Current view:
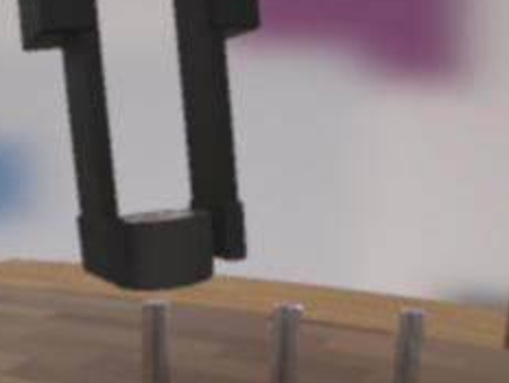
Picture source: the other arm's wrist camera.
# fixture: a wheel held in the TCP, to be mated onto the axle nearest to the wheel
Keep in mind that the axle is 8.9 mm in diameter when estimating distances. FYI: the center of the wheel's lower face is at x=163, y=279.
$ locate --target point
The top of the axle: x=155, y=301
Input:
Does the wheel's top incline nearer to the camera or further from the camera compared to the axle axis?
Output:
nearer

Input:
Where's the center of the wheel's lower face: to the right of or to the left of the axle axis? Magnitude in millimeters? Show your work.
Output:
Lower end at x=163, y=279, axle at x=155, y=301
Gap along the axis ≈ 9.4 mm
Pushed straight on, it lands at x=163, y=310
Its miss has a component of 8.6 px to the right
Scale that way ≈ 3.24 px/mm
Offset = 8.6 / 3.24 = 2.7 mm
So: right, 2.7 mm

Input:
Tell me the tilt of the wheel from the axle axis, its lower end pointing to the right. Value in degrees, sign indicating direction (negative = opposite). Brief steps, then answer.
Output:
Lower end at x=163, y=279
10 mm back along its center line: x=160, y=246
If it were straight, that would be at x=163, y=245
The difference has a component of 3.3 px to the left
At about 3.43 px/mm, that's 3.3 / 3.43 = 1.0 mm
Its top leans asin(1.0 / 10) = 6° that way, so its lower end points to the right
So: 6
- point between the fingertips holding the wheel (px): x=163, y=264
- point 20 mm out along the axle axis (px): x=155, y=239
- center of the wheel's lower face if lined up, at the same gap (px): x=155, y=272
